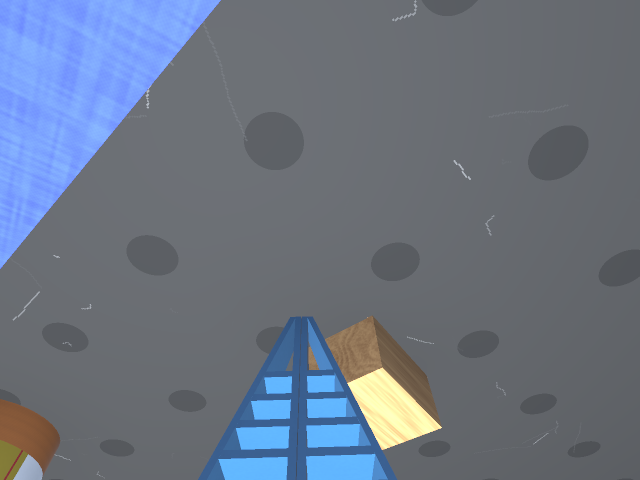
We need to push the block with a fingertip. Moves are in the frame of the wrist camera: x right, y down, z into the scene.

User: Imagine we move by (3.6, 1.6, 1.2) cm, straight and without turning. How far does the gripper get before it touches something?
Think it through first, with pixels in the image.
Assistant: Path of the gripper's tip: (302, 328) to (404, 365)
Height above the table: 1.5 cm to 1.5 cm
After 1.6 cm, a finger hits the block at (364, 376).
Answer: About 1.6 cm

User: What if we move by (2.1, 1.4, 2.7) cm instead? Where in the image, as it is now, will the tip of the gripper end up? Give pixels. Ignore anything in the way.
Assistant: (357, 347)
